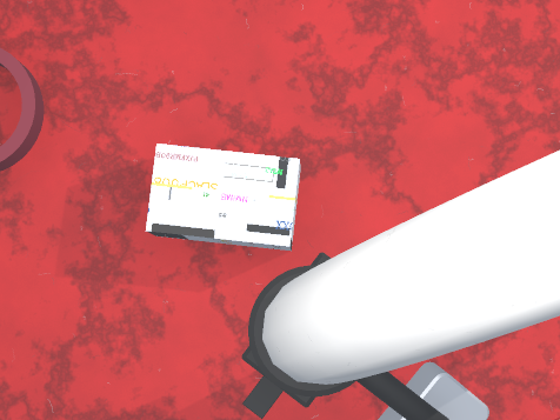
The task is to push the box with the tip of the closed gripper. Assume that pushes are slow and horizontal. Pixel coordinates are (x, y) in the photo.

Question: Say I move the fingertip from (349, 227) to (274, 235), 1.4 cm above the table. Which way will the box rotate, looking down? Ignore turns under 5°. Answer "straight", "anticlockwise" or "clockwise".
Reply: clockwise
